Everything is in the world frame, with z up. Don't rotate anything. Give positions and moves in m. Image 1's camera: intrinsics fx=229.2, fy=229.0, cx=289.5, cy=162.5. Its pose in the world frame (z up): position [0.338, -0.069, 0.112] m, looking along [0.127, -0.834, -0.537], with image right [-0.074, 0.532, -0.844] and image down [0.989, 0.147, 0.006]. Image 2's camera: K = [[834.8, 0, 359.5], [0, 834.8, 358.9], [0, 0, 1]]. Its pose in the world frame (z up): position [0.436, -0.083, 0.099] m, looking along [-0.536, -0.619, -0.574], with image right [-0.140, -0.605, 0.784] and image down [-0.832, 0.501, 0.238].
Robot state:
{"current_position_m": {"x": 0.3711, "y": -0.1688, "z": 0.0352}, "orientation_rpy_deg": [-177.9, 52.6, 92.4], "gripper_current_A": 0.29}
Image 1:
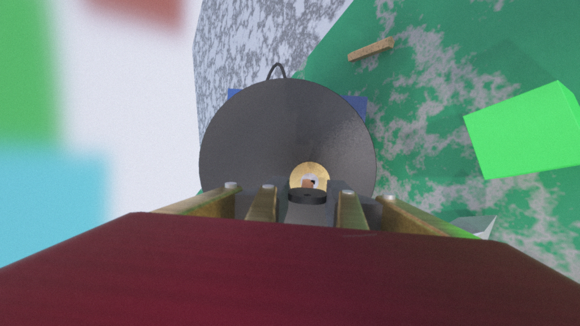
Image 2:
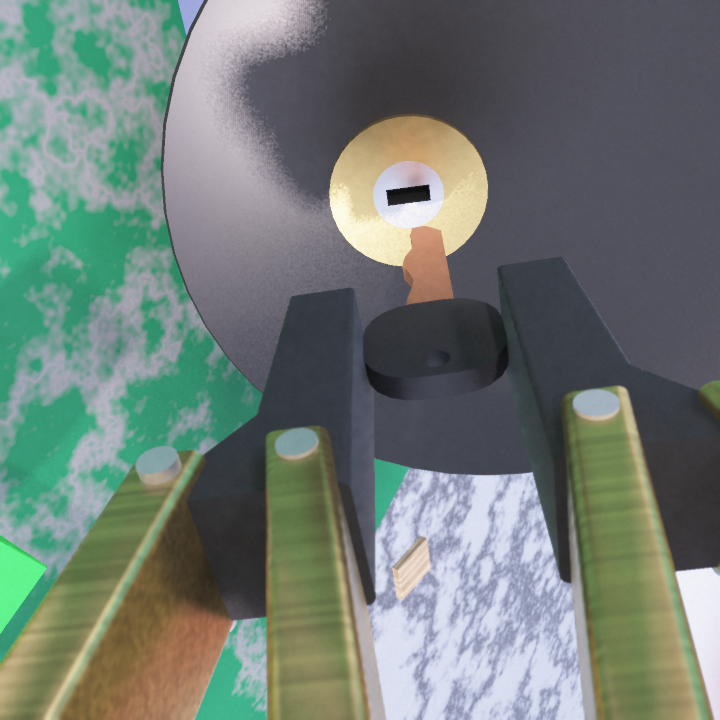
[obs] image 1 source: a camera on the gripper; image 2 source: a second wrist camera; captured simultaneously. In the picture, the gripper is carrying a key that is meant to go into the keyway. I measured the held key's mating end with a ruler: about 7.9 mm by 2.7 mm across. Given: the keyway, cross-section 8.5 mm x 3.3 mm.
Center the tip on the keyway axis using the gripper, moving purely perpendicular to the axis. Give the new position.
{"x": 0.3742, "y": -0.1680, "z": 0.0342}

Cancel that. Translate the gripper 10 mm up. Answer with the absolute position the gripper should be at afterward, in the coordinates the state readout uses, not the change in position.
{"x": 0.3711, "y": -0.1688, "z": 0.0452}
